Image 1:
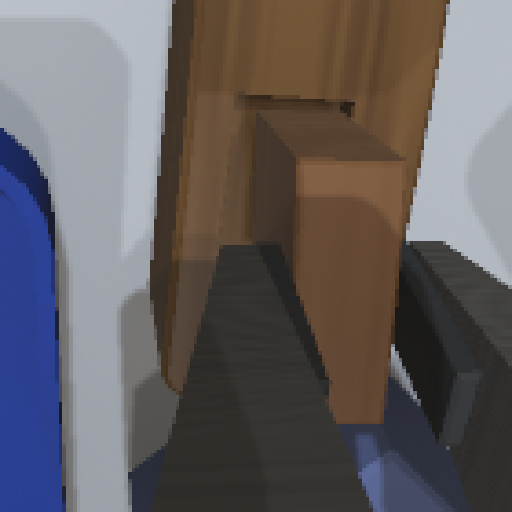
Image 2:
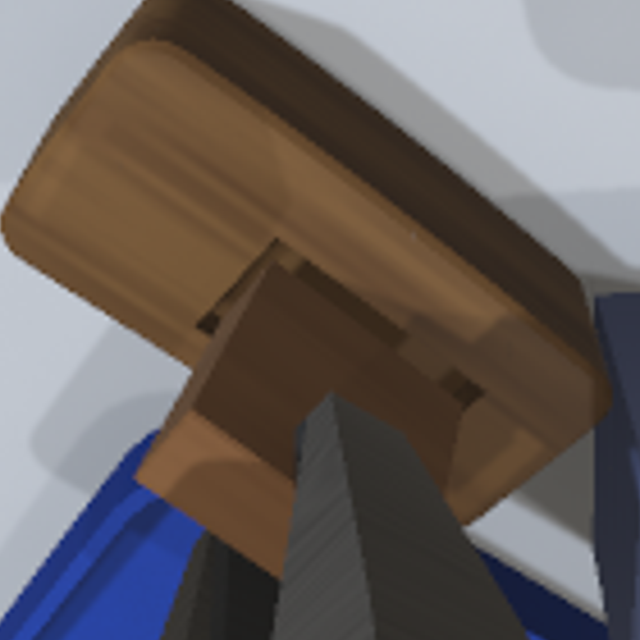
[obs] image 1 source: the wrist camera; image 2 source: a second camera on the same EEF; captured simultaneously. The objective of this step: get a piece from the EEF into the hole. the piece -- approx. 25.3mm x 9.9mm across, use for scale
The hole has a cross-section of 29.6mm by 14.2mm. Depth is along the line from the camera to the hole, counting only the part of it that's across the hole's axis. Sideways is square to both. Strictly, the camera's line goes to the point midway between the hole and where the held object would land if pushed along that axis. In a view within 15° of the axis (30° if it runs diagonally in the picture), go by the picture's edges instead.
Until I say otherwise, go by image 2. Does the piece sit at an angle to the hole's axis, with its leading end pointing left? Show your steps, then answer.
Leading end at [342, 360]
20 mm back along its center line: [301, 469]
If it were straight, that would be at [339, 481]
The difference has a component of 38.3 px left
At about 10.81 px/mm, that's 38.3 / 10.81 = 3.5 mm
Its tail end leans asin(3.5 / 20) = 10° that way, so its leading end points right
=> No

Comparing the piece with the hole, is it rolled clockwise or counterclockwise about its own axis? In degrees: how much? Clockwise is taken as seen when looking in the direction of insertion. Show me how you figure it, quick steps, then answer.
Across its leading end, its midline runs from [247, 289] to [434, 430]
Matched to the hole, that would run from [251, 284] to [429, 434]
So it's rolled about 4° counterclockwise
=> 4 degrees counterclockwise

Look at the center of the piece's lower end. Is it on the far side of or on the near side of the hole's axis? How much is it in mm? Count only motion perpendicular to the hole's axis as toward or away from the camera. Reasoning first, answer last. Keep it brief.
Image 2: leading end at [342, 360], hole at [343, 358]
Image 1: leading end at [294, 216], hole at [279, 214]
Let g be the gap along the axis, d the offset away from image 2's camera, and s the offset to the right in image 2
s ≈ 0.0 mm
In image 2 it looks 0.2 mm out along the axis: 0.56 g + 0.83 d = 0.2
In image 1 it looks 1.5 mm across the axis (right is positive): -0.99 d + 0.15 s = 1.5
Solving: g = 2.6 mm, d = -1.5 mm
=> 1.5 mm to the near side

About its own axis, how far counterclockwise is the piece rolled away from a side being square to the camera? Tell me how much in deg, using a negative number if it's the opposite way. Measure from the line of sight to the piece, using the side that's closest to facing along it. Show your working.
Across its leading end, its midline runs from [247, 289] to [434, 430]
Square to the camera, that would run from [230, 319] to [454, 403]
So it's rolled about 19° clockwise
=> -19

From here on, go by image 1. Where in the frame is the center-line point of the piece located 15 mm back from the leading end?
[317, 253]

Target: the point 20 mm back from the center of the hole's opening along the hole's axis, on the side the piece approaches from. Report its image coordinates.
[316, 296]

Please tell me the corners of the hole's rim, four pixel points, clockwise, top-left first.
[235, 93], [354, 101], [316, 320], [208, 317]

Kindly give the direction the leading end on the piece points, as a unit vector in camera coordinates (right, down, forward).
[0.03, -0.30, 0.95]

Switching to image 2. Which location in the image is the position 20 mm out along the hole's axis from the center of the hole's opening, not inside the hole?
[340, 476]

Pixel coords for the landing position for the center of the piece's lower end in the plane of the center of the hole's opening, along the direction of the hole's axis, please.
[343, 347]

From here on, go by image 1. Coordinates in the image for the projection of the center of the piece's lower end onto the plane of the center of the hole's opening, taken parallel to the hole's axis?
[290, 207]
